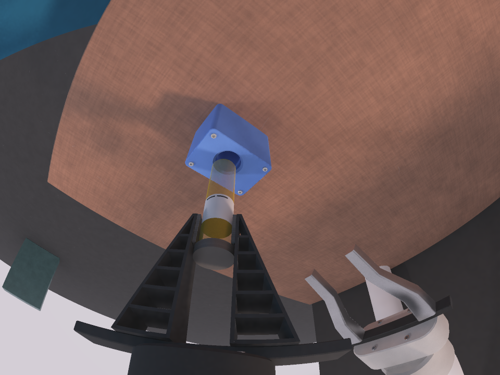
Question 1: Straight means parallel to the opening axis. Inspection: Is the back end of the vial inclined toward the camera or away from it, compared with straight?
The back end is inclined 3° toward the camera.

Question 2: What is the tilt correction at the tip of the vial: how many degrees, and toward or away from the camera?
3° toward the camera

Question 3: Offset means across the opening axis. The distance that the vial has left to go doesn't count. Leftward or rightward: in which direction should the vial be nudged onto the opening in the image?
Rightward

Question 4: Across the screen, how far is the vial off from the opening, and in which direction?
3 mm to the left

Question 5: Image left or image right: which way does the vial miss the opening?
Image left

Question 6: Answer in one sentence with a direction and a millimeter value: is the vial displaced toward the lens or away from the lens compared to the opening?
It is displaced 3 mm away from the lens.

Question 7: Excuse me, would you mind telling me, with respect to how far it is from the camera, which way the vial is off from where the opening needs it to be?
Too far from the camera
